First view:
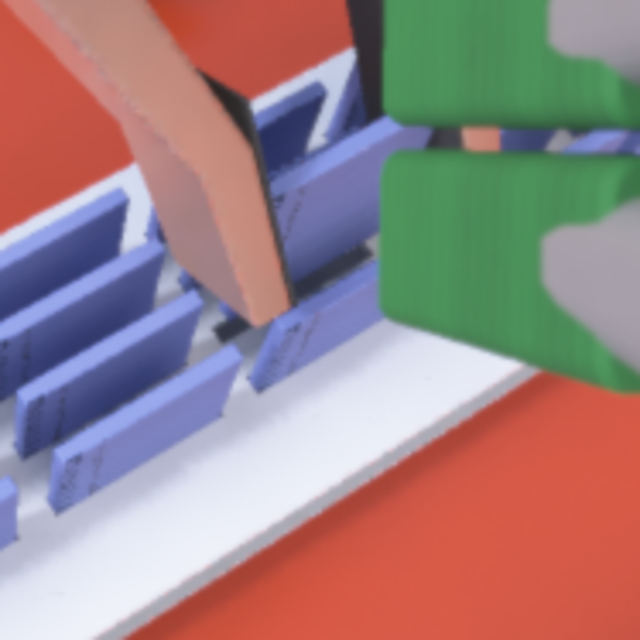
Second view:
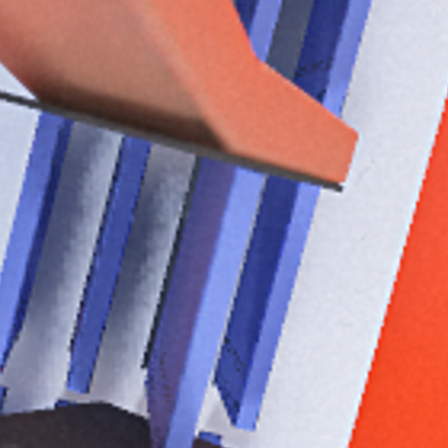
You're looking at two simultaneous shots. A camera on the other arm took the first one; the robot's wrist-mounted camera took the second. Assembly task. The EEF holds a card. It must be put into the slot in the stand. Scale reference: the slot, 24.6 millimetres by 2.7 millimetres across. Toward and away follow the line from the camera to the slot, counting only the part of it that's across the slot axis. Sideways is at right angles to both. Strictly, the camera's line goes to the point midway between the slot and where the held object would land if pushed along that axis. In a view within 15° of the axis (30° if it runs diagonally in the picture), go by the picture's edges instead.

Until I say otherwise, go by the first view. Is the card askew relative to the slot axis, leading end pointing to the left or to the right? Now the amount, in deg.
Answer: right, 0.3°
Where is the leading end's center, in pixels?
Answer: (301, 269)
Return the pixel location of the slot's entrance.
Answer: (293, 291)
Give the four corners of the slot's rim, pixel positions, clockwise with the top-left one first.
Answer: (210, 327), (362, 239), (374, 255), (222, 344)
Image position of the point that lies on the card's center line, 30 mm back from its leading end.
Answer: (349, 153)
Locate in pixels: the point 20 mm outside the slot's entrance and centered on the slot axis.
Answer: (323, 222)
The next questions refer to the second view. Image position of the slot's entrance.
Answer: (181, 262)
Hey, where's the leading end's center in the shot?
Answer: (184, 271)
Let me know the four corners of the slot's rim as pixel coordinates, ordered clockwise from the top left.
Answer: (198, 146), (223, 153), (165, 374), (140, 368)
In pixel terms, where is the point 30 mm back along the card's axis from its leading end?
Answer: (207, 321)
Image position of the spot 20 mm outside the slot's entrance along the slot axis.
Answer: (195, 287)
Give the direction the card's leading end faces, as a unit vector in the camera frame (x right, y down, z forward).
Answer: [-0.18, -0.16, 0.97]
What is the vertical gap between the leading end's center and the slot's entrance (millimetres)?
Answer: 7 mm
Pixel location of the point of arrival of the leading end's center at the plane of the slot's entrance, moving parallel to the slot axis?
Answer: (180, 263)
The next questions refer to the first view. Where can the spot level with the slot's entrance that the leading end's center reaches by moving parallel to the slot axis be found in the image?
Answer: (291, 291)
